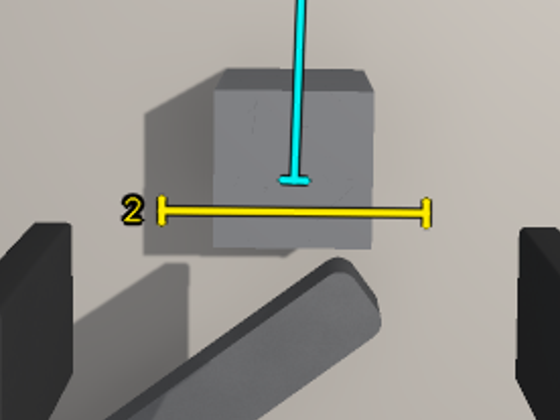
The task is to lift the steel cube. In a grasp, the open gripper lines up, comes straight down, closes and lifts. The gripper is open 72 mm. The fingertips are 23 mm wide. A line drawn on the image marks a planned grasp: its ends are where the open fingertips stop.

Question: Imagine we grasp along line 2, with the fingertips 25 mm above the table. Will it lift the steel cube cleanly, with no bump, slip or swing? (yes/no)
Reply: yes
